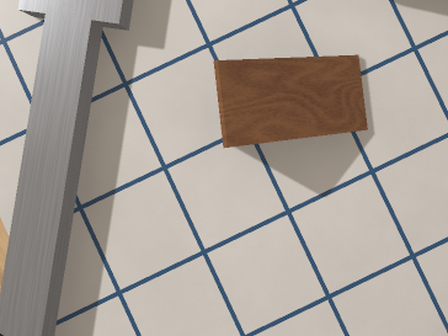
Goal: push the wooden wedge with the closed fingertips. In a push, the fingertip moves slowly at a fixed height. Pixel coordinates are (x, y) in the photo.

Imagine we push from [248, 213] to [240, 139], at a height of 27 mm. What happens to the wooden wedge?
It slides, and turns clockwise by about 15° (seen from above).
